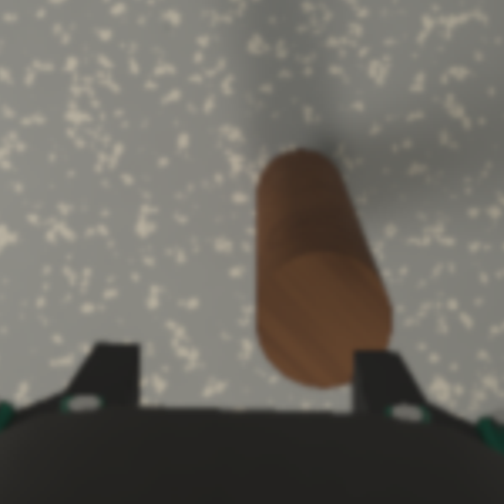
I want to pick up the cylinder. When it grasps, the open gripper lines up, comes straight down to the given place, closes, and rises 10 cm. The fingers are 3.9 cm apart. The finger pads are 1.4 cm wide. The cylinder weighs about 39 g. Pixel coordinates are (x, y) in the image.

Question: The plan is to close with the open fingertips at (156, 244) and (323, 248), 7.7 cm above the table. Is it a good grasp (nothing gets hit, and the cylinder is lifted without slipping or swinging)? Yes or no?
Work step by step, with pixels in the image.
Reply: Way in: a finger hits the cylinder at (330, 315).
Answer: No
